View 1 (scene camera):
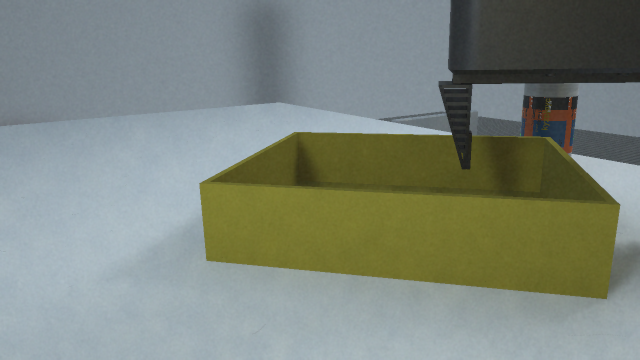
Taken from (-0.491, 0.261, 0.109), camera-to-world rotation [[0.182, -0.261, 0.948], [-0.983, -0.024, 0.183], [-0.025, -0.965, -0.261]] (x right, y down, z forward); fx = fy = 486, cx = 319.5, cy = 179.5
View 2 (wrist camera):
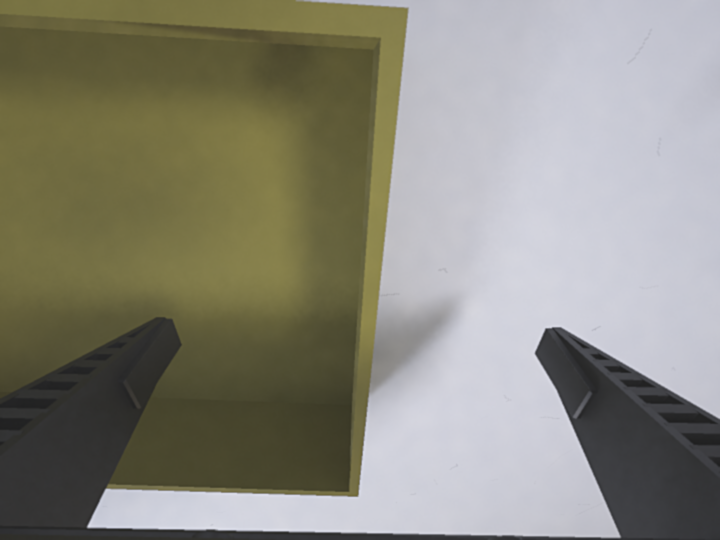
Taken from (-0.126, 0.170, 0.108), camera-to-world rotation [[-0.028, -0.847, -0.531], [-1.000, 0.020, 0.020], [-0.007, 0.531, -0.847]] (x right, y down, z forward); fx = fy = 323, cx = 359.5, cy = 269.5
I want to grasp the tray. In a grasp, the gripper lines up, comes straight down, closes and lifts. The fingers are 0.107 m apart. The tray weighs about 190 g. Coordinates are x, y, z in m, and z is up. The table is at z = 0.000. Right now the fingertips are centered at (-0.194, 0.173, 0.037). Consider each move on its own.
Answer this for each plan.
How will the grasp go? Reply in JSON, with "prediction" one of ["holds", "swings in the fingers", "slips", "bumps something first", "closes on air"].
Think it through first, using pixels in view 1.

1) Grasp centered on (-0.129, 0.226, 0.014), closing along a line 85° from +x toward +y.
Open fingertips: (387, 175) and (537, 181)
Their height above the table: 0.014 m
Way in: a finger hits the tray at (549, 142).
Answer: {"prediction": "bumps something first"}

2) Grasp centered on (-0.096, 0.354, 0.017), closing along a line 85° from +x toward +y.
Open fingertips: (242, 158) and (362, 162)
Their height above the table: 0.017 m
Way in: a finger hits the tray at (369, 133).
Answer: {"prediction": "bumps something first"}
